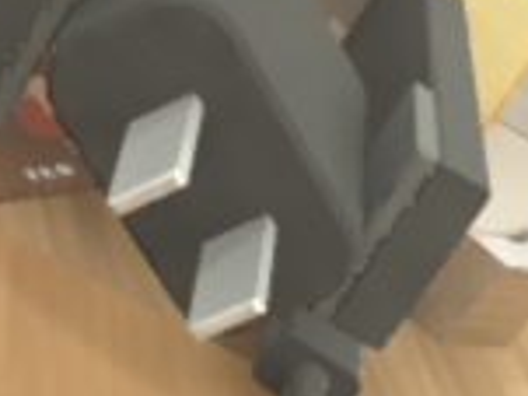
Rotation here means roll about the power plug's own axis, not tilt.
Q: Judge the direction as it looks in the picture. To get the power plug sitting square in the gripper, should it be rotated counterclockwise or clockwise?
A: Counterclockwise
